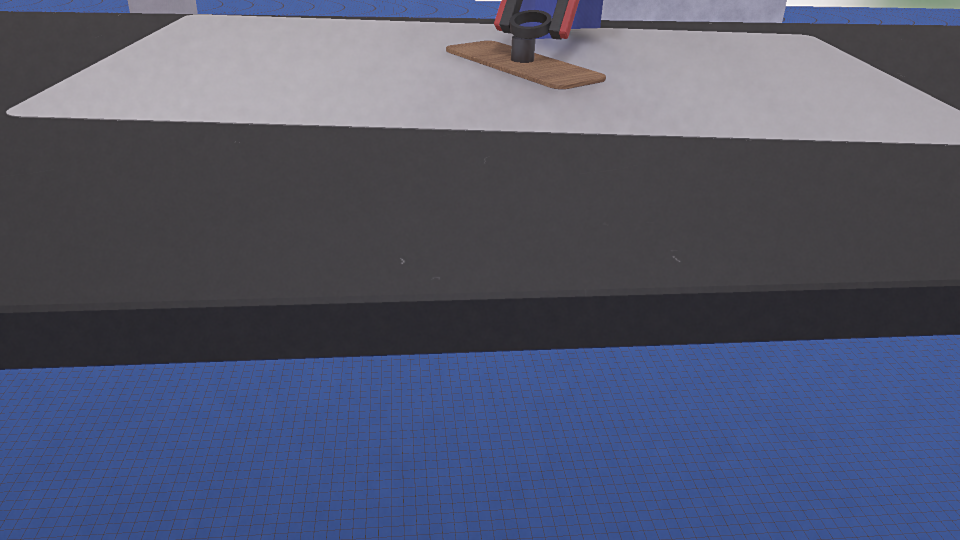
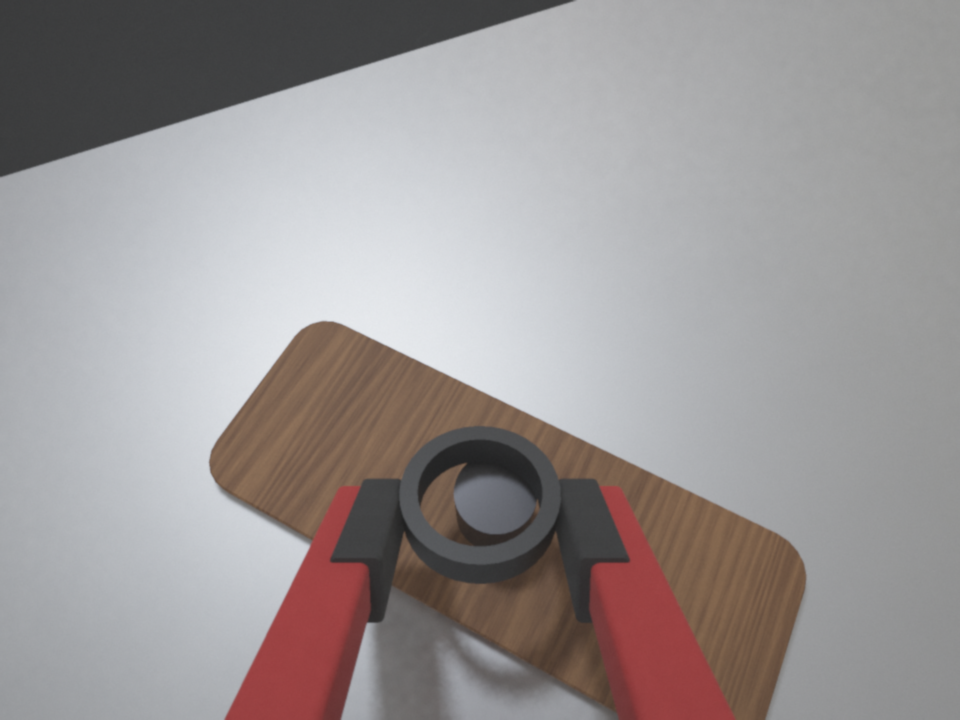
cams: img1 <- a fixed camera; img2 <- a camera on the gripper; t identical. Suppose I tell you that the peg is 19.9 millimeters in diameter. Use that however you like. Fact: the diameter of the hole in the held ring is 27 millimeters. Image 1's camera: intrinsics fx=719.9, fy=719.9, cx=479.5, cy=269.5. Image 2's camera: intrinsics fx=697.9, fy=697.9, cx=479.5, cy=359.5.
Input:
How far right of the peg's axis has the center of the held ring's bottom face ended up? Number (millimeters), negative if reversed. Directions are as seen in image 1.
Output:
5.7

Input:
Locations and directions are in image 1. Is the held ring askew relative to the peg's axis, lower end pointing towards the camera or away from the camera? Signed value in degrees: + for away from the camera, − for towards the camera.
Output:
15

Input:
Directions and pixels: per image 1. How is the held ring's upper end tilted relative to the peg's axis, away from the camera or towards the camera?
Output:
Towards

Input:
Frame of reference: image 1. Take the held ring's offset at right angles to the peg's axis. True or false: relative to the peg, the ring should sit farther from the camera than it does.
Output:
False

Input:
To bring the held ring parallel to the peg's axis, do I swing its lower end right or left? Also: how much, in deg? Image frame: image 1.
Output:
Left, 6°

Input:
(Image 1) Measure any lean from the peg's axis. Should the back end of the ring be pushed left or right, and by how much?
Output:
Right, 6°

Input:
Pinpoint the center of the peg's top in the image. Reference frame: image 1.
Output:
[523, 37]

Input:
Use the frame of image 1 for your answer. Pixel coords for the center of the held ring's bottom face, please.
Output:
[531, 29]

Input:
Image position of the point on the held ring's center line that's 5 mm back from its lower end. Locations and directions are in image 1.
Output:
[530, 23]

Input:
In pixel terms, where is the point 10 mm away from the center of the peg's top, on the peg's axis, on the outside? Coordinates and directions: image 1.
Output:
[524, 25]

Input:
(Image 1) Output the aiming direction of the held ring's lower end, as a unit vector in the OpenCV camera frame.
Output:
[0.09, 0.72, 0.69]

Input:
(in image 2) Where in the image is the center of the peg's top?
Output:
[495, 492]

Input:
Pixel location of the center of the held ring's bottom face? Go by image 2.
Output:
[479, 511]

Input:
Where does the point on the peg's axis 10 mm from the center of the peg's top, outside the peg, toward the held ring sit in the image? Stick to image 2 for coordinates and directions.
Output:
[496, 479]

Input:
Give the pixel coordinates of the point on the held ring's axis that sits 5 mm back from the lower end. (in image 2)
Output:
[480, 499]

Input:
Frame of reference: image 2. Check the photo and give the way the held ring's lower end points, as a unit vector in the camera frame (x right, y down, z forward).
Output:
[-0.01, 0.69, 0.73]

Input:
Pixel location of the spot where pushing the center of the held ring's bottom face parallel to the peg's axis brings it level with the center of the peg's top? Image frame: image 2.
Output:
[479, 518]

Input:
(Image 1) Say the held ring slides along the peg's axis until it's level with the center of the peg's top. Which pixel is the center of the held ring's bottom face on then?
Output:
[530, 36]
